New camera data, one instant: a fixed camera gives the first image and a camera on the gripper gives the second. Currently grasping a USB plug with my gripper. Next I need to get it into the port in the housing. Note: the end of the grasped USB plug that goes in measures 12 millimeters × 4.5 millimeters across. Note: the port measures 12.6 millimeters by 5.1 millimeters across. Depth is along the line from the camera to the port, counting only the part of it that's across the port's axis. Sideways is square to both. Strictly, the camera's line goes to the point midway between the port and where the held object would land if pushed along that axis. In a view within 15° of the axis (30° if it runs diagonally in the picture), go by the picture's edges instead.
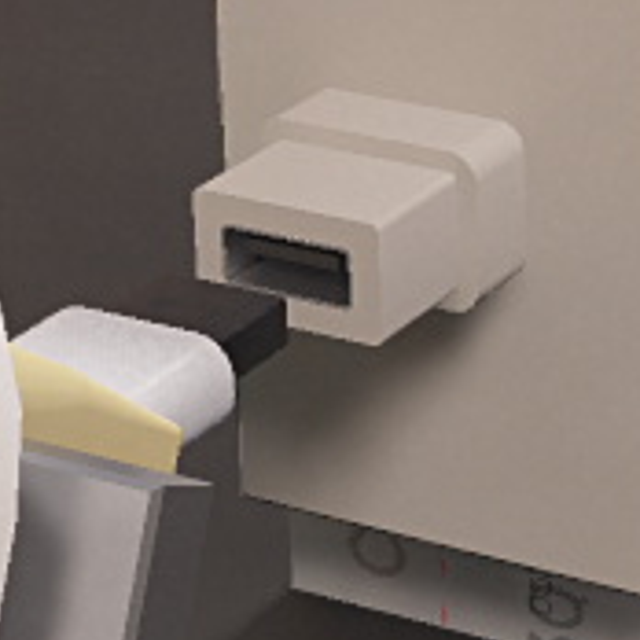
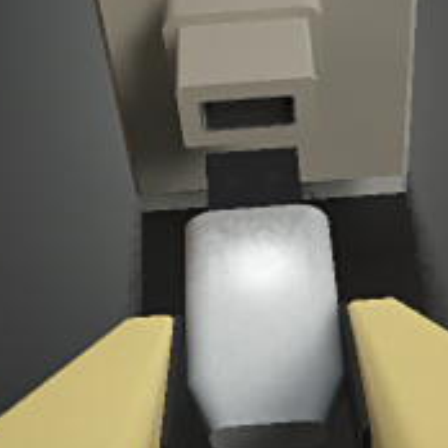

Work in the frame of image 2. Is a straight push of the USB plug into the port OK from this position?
Yes. It's lined up and straight, so guide it straight in.

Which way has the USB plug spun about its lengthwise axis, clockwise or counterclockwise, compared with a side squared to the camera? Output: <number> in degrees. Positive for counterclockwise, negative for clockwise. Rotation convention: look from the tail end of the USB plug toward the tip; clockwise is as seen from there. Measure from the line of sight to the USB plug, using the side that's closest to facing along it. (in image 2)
2
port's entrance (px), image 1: (286, 266)
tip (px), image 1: (228, 307)
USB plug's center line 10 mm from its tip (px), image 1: (159, 352)
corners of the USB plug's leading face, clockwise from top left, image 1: (167, 269), (287, 296), (290, 345), (170, 318)
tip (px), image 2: (252, 160)
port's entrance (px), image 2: (248, 113)
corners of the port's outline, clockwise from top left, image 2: (200, 102), (292, 95), (294, 123), (204, 130)
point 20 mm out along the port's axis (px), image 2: (253, 219)
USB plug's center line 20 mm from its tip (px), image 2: (259, 276)
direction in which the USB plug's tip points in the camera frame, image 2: [-0.05, -0.76, 0.65]
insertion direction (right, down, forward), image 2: [-0.05, -0.76, 0.65]
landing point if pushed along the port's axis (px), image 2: (250, 113)
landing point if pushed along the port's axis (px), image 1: (289, 267)

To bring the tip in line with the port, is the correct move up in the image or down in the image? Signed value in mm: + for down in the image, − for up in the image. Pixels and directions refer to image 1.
-0.2

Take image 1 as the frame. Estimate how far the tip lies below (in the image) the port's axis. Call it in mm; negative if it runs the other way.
0.2
